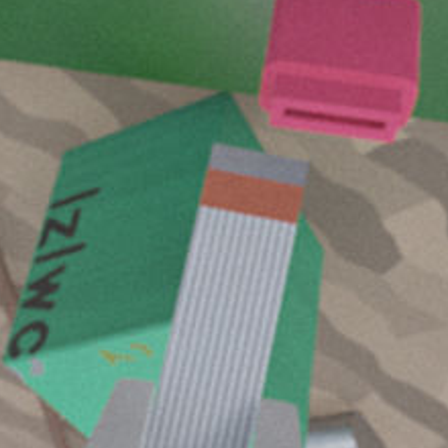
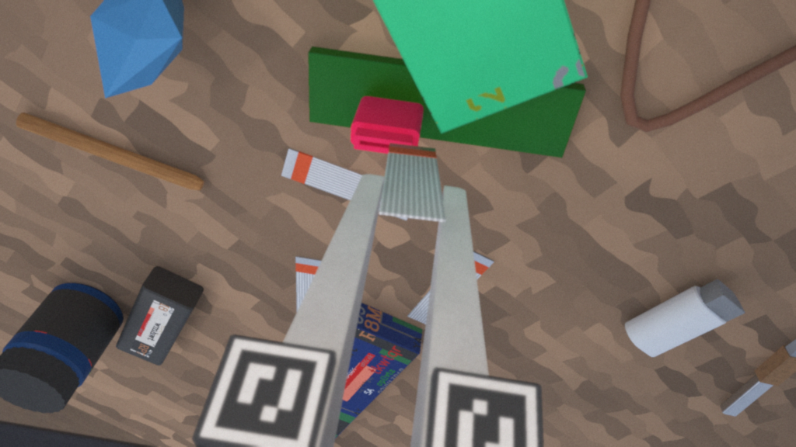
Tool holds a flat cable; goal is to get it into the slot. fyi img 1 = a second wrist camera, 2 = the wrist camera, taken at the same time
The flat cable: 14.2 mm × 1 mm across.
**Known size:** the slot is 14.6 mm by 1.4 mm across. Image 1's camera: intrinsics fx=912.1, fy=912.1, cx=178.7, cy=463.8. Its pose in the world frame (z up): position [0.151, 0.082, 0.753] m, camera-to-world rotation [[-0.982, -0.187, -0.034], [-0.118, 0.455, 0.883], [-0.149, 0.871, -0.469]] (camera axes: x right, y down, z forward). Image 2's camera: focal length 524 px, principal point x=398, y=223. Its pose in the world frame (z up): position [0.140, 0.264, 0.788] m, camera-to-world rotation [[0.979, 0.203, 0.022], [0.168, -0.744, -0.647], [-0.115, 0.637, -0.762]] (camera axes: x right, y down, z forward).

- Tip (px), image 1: x=261, y=154
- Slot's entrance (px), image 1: x=334, y=120
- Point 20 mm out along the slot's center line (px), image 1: x=324, y=223
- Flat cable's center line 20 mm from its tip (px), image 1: x=233, y=280
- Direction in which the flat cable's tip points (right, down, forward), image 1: [0.21, -0.96, 0.19]
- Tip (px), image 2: x=412, y=147
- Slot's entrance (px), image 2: x=382, y=146
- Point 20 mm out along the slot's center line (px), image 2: x=372, y=181
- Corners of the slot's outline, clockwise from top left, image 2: x=360, y=140, x=405, y=147, x=404, y=151, x=359, y=144
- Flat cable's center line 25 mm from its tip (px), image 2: x=412, y=172
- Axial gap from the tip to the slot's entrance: 4.5 mm
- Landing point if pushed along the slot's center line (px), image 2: x=413, y=139
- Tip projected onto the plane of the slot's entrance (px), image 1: x=264, y=132
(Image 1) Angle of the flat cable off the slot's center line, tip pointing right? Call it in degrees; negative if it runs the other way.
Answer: 4
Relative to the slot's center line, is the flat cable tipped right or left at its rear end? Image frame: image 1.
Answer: Left
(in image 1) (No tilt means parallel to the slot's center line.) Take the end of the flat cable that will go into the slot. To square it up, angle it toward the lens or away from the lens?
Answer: Away from the lens
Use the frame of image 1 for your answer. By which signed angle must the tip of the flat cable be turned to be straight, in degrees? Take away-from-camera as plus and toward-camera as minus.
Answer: +16°
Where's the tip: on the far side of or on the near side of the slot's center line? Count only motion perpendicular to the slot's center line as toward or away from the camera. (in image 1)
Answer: Far side
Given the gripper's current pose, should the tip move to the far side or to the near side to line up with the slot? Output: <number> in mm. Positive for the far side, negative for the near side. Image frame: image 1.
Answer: -3.5
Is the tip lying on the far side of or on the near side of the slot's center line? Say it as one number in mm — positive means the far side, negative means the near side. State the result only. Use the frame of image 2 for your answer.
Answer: -4.9
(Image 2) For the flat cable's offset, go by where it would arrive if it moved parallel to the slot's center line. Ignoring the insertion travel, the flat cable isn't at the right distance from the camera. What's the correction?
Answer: Move it farther from the camera.
